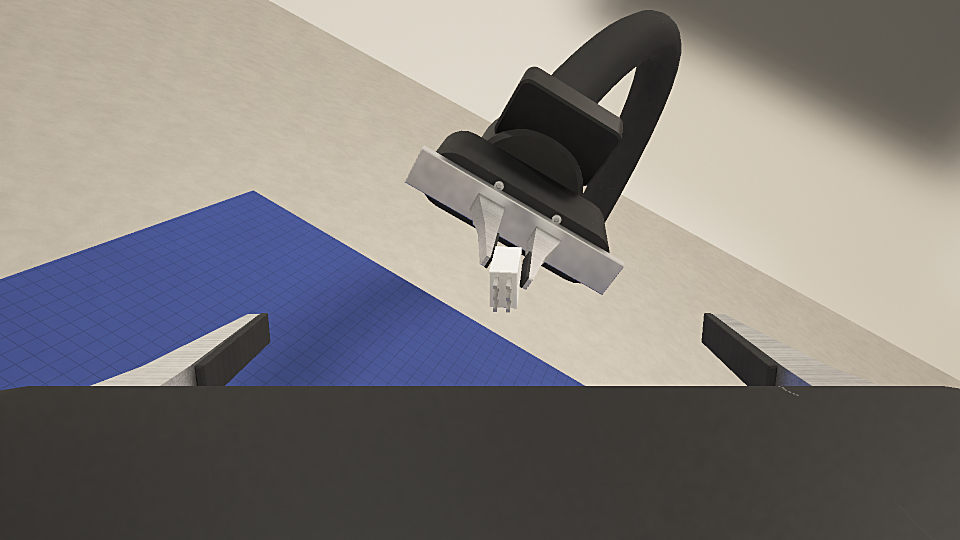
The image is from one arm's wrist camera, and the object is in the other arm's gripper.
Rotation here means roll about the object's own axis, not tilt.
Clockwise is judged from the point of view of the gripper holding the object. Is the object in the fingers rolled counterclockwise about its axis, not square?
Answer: no
